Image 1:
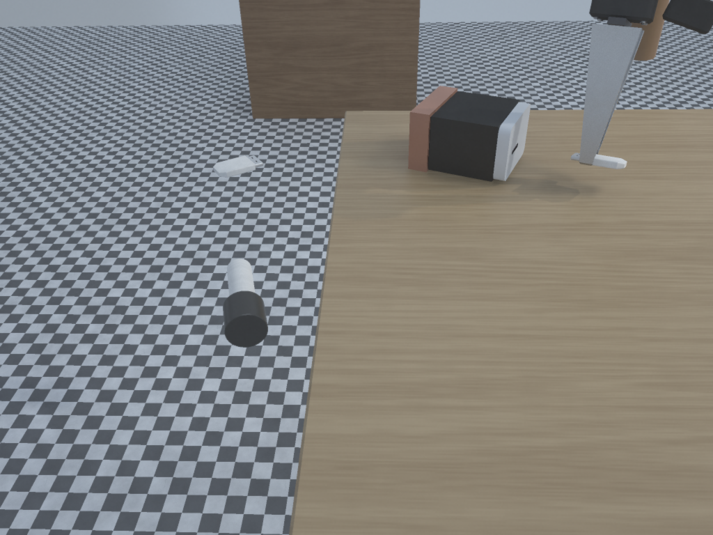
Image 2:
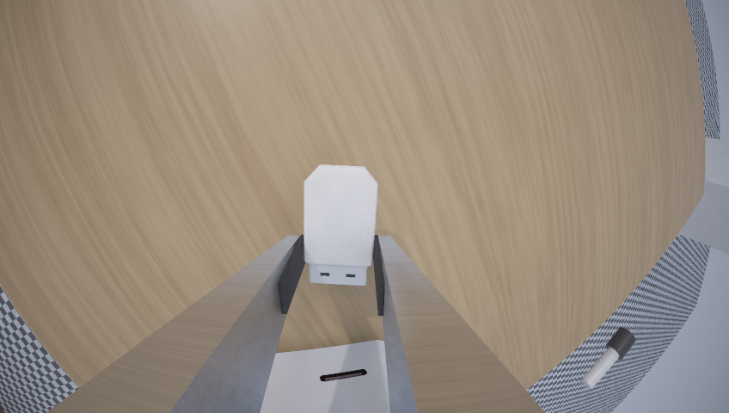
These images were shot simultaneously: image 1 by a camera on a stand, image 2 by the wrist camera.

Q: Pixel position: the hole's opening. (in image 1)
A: [514, 148]
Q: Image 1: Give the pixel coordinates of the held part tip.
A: [573, 156]
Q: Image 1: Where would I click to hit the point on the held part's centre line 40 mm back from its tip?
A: [616, 163]
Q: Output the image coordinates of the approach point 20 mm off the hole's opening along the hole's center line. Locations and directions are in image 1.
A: [535, 152]
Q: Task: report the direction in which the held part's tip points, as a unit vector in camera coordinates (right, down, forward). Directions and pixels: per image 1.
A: [-0.87, -0.25, 0.42]
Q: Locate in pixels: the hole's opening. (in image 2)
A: [343, 375]
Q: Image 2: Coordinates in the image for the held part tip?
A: [337, 282]
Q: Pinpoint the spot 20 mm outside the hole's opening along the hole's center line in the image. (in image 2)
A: [342, 345]
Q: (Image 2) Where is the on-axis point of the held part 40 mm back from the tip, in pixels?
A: [341, 186]
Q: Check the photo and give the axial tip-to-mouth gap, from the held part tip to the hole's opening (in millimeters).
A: 55.7 mm
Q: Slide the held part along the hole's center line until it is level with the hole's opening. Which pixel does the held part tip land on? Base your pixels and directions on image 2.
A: [341, 378]
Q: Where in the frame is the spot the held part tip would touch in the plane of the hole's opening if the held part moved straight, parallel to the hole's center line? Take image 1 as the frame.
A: [515, 146]
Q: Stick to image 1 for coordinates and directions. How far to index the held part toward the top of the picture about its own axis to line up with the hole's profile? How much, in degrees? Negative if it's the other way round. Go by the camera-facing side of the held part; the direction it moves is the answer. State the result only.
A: -15
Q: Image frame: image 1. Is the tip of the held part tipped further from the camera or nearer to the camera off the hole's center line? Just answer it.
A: Further
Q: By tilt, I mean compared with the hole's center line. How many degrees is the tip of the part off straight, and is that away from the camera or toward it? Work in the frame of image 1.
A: 3°, away from the camera
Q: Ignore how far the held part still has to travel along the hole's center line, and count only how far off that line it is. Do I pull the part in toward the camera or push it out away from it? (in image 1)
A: Pull it in toward the camera, 0.8 mm.
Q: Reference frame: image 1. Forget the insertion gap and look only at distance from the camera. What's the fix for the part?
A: Move it toward the camera.
